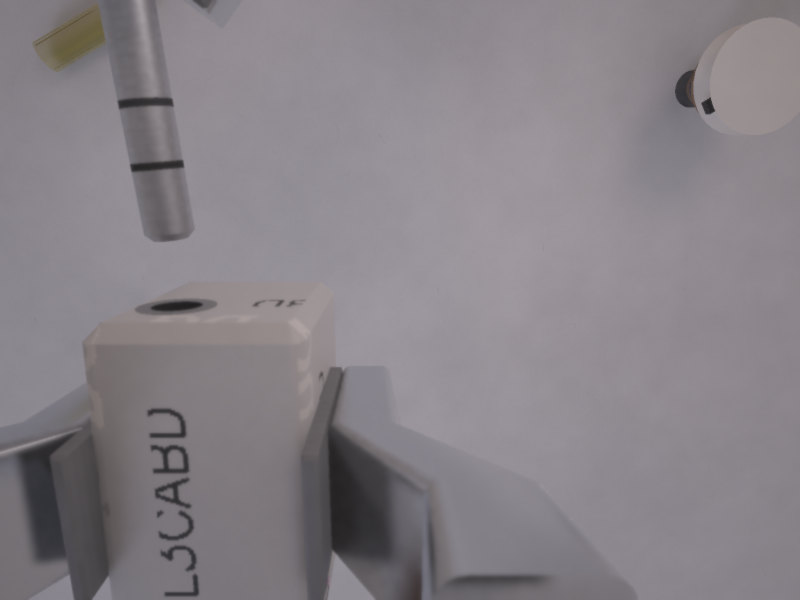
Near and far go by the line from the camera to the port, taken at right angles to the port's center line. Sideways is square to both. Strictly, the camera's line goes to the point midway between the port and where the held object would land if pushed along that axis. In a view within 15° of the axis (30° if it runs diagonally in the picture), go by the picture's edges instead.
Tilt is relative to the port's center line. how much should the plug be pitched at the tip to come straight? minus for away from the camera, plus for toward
+2°
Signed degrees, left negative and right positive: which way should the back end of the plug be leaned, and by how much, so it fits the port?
+6°
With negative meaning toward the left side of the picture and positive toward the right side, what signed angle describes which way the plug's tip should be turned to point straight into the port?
-6°
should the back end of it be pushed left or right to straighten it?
right
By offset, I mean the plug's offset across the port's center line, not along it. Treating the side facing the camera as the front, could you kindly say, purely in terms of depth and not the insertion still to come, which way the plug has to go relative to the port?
Toward the back
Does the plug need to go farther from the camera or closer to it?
Farther from the camera, by 1.3 mm.
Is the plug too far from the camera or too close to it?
Too close to the camera, by 1.3 mm.
